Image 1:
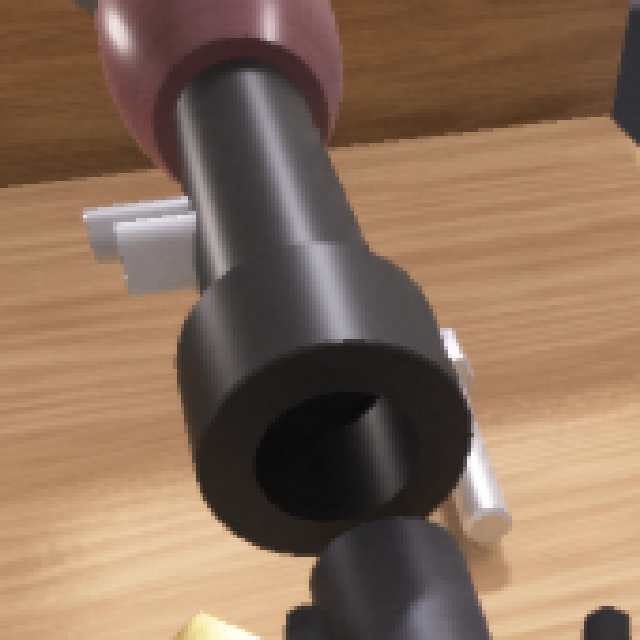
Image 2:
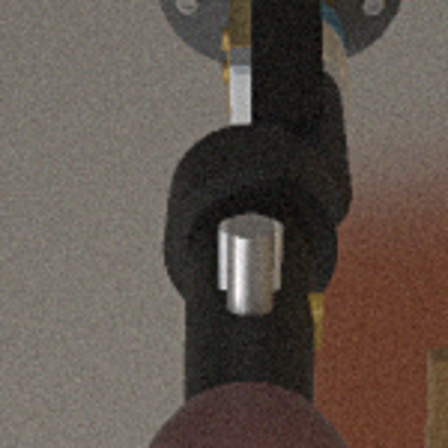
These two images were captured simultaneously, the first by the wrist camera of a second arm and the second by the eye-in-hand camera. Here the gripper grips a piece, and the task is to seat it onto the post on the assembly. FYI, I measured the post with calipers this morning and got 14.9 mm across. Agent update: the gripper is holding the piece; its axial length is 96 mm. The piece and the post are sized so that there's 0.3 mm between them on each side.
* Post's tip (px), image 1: (382, 559)
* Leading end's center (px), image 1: (337, 459)
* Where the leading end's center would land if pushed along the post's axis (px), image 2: (251, 187)
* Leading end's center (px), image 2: (251, 203)
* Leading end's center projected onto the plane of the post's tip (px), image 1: (347, 495)
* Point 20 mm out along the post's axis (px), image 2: (310, 273)
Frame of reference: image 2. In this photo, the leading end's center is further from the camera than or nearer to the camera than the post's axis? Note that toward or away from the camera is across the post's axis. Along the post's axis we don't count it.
Nearer
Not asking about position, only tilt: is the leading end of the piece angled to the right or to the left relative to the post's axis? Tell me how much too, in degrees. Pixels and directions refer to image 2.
0 degrees
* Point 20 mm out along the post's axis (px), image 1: (342, 422)
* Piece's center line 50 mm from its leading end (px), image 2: (248, 407)
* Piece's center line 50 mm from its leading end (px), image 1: (252, 162)
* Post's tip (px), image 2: (306, 204)
